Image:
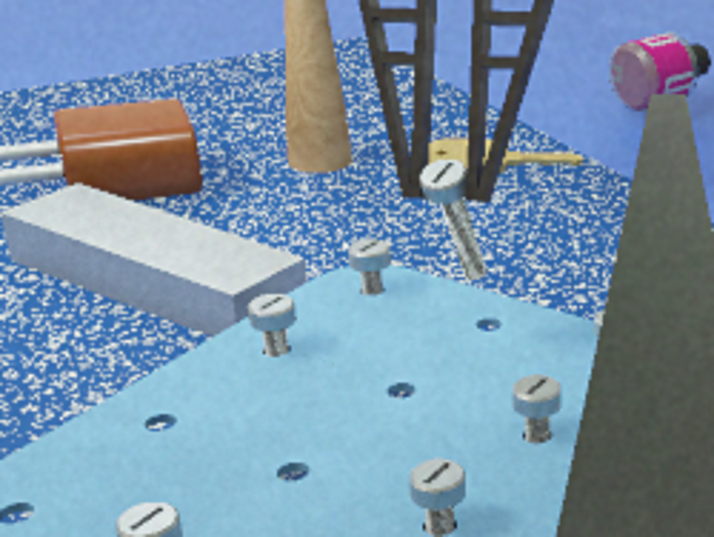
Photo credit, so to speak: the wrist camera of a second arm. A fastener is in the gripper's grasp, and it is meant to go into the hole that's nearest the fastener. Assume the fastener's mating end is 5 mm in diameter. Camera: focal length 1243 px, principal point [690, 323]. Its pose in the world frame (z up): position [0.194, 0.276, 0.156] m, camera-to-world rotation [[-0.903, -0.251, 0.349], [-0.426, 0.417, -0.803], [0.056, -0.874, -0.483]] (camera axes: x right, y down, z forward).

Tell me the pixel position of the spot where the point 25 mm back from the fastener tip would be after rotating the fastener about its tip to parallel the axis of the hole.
[472, 163]
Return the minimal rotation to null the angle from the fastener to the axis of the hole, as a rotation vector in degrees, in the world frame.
[20, -1, 0]
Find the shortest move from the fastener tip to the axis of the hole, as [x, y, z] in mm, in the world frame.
[2.5, -8.2, 0.0]
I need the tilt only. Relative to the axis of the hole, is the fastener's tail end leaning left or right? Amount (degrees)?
left, 12°
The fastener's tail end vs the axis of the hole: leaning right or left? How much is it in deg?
left, 12°
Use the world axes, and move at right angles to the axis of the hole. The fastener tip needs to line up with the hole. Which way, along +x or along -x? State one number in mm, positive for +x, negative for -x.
2.5
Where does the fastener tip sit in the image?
[476, 273]
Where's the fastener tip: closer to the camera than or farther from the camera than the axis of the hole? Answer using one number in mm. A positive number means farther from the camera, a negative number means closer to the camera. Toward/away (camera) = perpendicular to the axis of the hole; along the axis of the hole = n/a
-8.2
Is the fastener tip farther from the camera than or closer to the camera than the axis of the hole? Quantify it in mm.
closer, 8.2 mm
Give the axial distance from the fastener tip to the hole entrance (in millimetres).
17.3 mm
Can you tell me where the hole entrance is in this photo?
[489, 324]
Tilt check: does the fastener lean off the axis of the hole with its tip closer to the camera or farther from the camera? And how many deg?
farther, 16°
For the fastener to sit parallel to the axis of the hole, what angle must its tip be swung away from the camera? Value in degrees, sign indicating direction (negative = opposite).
-16
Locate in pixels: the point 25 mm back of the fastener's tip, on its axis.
[446, 183]
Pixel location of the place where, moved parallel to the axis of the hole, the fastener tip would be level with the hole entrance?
[478, 342]
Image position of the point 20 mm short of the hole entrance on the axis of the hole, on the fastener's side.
[487, 244]
